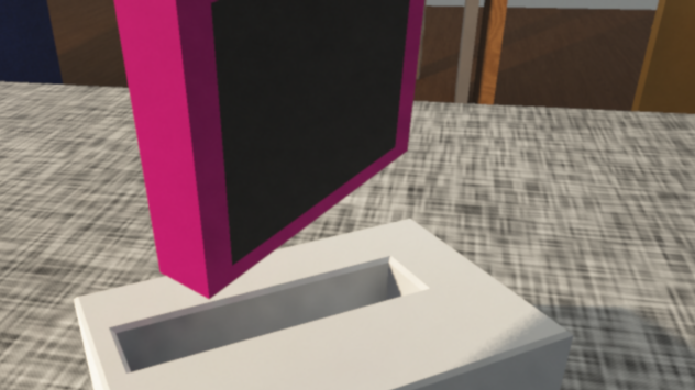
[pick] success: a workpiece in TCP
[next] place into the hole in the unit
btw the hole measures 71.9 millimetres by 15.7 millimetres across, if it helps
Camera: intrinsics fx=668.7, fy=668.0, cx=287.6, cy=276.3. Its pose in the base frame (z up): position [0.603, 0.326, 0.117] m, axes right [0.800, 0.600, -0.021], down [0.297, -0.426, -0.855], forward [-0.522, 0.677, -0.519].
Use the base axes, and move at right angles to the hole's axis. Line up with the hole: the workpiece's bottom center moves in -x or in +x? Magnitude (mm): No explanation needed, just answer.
-x, 4.6 mm

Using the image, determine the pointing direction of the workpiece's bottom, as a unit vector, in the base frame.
[-0.09, 0.10, -0.99]

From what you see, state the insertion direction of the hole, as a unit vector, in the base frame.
[0.00, 0.00, -1.00]

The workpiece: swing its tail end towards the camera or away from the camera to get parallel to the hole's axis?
away

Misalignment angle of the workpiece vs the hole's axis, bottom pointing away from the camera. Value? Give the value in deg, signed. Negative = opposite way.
7.7

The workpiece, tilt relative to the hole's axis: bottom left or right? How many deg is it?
left, 0.4°

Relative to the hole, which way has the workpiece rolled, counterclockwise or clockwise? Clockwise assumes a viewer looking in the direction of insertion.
counterclockwise

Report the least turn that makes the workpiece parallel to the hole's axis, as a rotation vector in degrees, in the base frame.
[-6, -5, 0]

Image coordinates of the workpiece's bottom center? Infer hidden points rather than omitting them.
[299, 209]

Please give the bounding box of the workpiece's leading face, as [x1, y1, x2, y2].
[170, 144, 399, 298]

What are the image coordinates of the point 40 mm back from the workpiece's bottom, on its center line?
[299, 19]

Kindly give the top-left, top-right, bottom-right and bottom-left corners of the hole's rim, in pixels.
[114, 329], [389, 258], [423, 287], [130, 368]

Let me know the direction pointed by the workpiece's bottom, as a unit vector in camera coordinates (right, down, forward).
[0.01, 0.78, 0.63]

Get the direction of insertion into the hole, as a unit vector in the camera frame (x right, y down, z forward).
[0.02, 0.85, 0.52]

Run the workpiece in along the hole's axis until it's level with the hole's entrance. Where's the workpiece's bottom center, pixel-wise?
[300, 306]
